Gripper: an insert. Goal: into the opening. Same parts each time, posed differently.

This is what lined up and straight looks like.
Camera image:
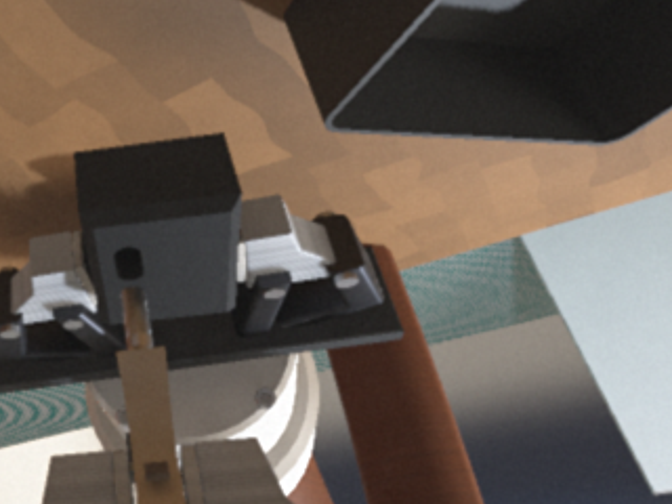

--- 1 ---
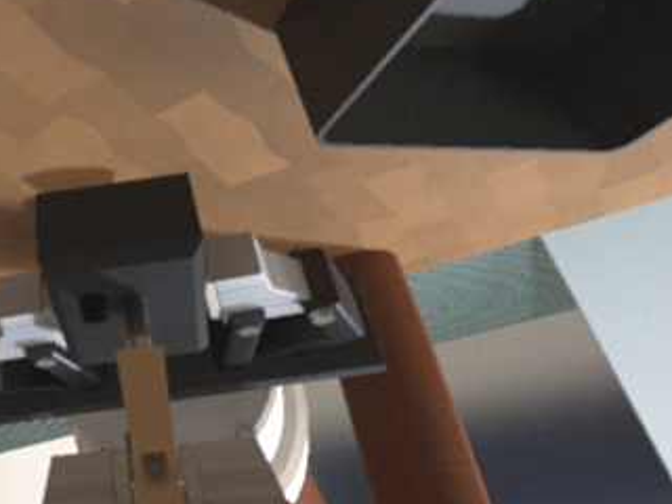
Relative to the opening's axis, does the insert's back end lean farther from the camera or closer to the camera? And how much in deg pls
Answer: closer, 6 degrees

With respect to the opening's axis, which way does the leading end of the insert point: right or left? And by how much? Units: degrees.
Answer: 0 degrees

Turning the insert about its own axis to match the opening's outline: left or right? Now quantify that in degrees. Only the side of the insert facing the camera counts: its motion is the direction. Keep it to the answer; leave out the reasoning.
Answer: left, 1 degree

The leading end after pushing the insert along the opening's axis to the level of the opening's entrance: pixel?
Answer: (133,305)

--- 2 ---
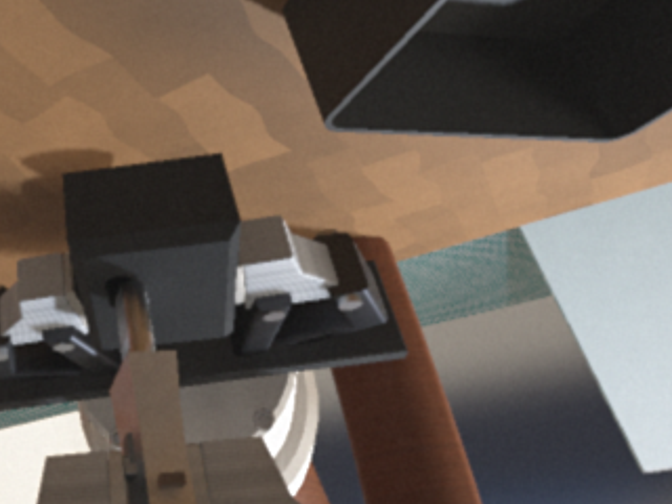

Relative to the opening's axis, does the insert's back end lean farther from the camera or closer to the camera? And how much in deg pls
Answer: farther, 5 degrees

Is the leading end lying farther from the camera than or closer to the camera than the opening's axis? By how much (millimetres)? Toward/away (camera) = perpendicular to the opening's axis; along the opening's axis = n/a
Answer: closer, 1 mm

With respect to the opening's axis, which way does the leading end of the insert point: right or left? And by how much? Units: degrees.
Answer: left, 1 degree

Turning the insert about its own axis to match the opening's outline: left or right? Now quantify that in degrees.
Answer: left, 14 degrees

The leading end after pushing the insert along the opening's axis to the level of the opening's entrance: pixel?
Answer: (129,290)

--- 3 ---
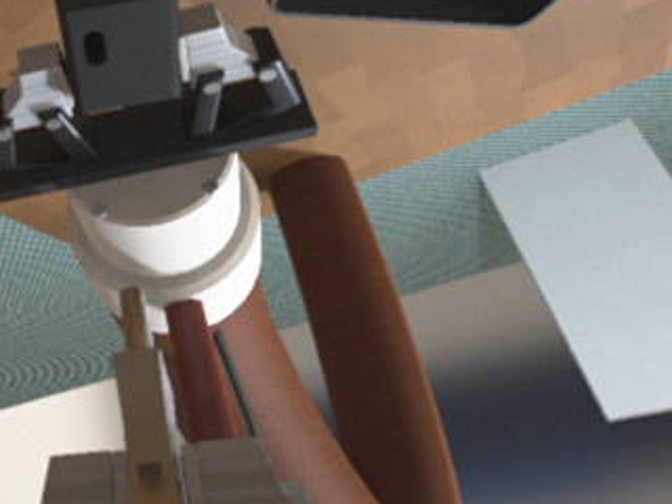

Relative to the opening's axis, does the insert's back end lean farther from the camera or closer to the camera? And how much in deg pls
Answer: closer, 3 degrees

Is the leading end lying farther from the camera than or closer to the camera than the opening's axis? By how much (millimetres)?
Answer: farther, 3 mm

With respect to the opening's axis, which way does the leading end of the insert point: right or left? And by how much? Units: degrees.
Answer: right, 2 degrees

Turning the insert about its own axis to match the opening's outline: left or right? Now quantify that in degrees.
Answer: right, 5 degrees

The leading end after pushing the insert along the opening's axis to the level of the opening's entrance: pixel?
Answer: (91,59)

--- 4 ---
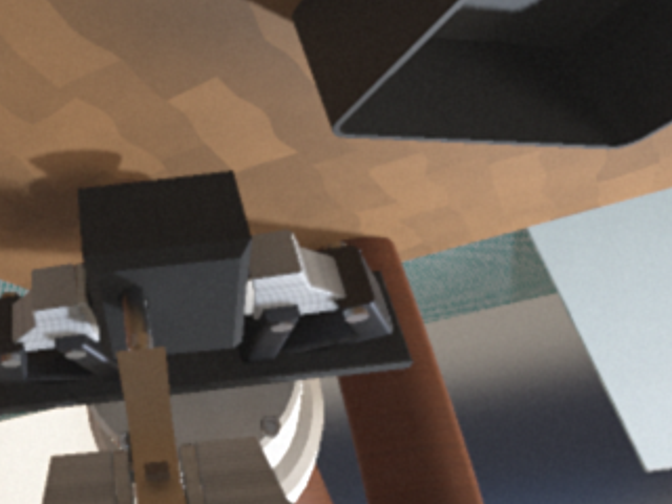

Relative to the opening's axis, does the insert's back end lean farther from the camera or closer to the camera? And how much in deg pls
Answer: closer, 2 degrees

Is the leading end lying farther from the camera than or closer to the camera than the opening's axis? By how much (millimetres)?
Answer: closer, 2 mm

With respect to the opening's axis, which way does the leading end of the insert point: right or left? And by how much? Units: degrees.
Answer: left, 1 degree

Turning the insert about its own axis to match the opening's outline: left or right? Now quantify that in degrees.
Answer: 0 degrees

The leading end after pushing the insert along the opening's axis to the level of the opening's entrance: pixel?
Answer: (133,299)

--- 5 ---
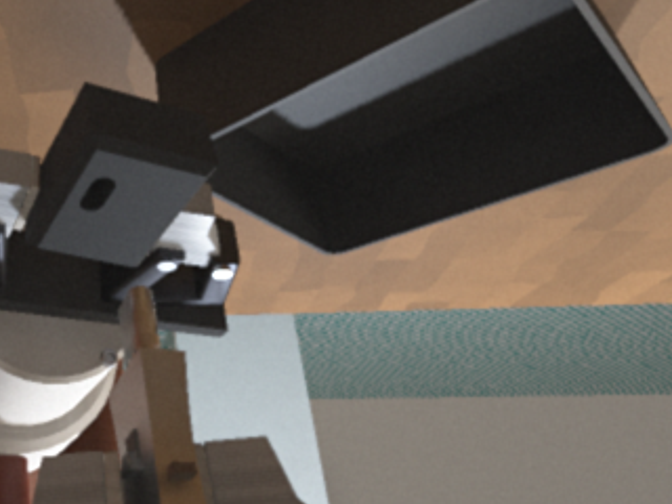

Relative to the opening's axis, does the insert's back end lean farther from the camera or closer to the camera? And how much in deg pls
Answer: 0 degrees

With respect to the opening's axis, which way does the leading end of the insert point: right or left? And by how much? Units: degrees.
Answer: 0 degrees

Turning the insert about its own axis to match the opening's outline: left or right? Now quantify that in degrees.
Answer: right, 8 degrees

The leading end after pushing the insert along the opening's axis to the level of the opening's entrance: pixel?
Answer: (120,192)

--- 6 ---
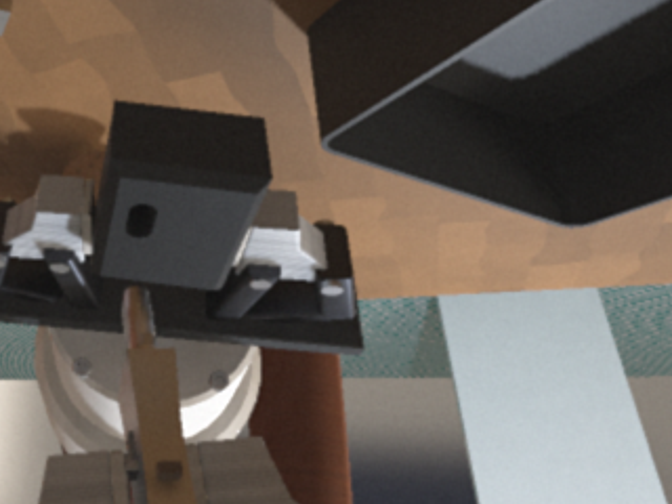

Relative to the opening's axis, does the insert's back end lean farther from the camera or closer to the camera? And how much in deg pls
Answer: closer, 2 degrees

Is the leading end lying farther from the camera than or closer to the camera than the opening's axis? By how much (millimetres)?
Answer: farther, 4 mm

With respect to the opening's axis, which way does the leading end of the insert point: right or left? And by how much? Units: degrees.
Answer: left, 8 degrees

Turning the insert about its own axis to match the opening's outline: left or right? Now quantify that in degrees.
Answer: right, 2 degrees

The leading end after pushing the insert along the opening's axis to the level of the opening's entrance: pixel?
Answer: (137,234)

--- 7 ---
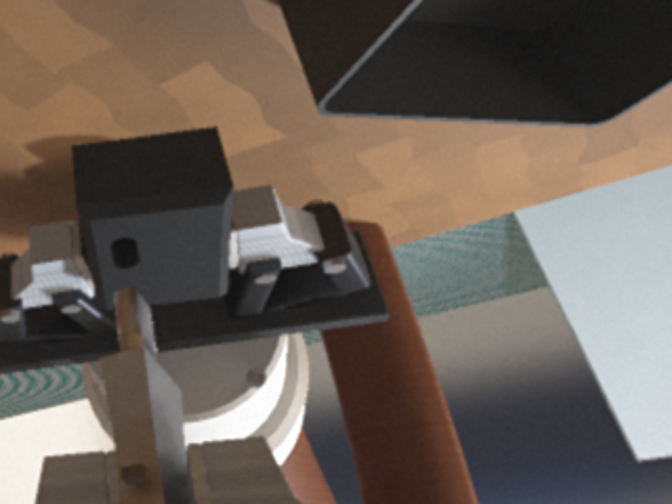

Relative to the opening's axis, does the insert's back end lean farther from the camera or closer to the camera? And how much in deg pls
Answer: closer, 2 degrees

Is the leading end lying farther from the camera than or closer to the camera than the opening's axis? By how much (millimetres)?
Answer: closer, 3 mm

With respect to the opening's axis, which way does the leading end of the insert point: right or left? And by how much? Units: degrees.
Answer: 0 degrees

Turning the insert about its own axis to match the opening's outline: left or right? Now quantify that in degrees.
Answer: right, 18 degrees

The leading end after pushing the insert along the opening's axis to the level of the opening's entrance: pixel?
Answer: (124,244)
